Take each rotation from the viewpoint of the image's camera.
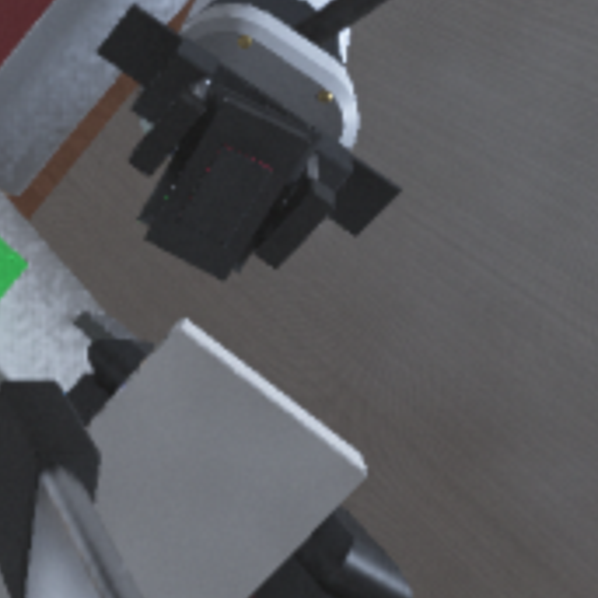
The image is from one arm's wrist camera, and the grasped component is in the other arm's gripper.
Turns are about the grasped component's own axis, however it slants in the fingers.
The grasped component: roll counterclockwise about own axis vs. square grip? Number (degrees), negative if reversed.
10
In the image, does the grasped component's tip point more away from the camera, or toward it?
Toward
